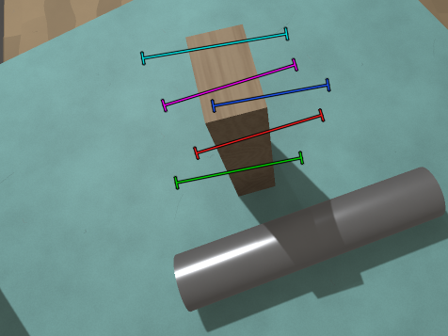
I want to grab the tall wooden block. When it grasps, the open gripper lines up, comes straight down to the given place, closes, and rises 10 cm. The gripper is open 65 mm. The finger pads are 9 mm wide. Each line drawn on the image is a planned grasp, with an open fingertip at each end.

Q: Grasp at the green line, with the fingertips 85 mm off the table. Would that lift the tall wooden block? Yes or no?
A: No
